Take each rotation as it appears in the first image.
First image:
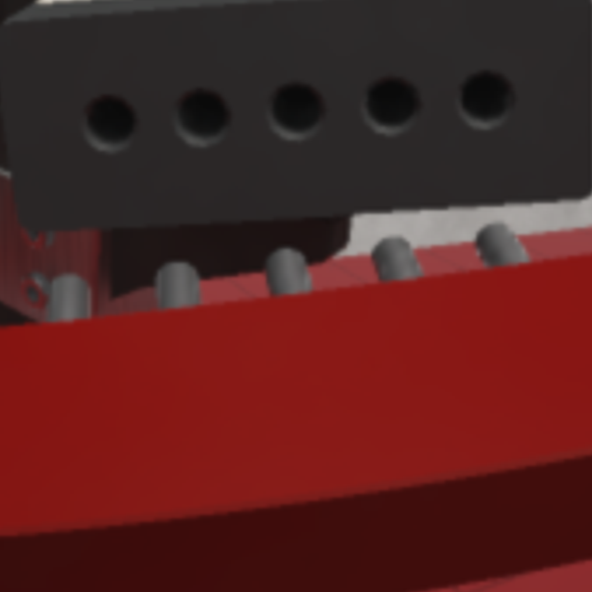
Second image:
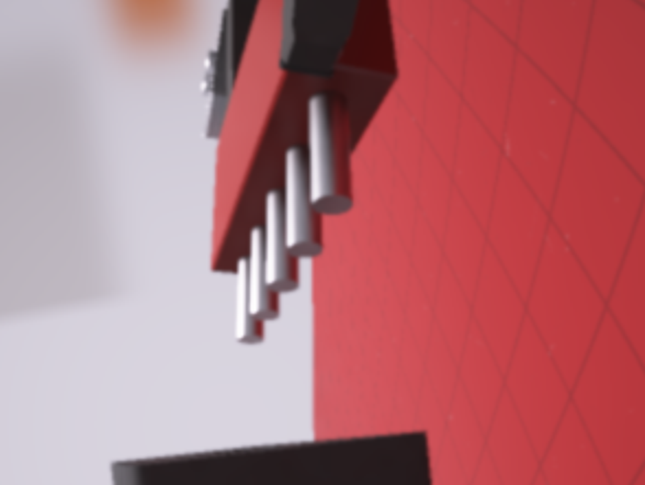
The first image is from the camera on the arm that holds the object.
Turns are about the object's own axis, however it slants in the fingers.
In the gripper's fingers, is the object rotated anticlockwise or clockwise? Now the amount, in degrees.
3 degrees anticlockwise

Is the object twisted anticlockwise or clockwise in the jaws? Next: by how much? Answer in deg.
3 degrees anticlockwise
